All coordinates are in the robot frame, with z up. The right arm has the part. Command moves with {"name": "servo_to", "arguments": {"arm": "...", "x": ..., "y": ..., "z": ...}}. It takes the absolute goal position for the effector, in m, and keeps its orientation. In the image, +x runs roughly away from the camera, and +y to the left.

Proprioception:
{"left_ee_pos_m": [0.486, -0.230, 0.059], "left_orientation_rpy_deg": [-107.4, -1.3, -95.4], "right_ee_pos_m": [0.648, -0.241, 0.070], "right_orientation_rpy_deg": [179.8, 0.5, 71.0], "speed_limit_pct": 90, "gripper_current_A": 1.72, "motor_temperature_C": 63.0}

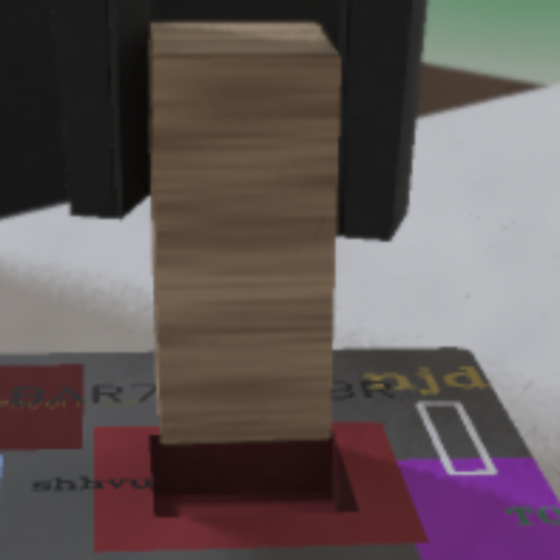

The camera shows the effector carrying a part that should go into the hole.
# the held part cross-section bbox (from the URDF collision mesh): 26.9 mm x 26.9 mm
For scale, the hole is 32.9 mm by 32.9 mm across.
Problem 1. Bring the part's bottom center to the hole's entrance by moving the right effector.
{"name": "servo_to", "arguments": {"arm": "right", "x": 0.648, "y": -0.243, "z": 0.059}}

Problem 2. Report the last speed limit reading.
90%
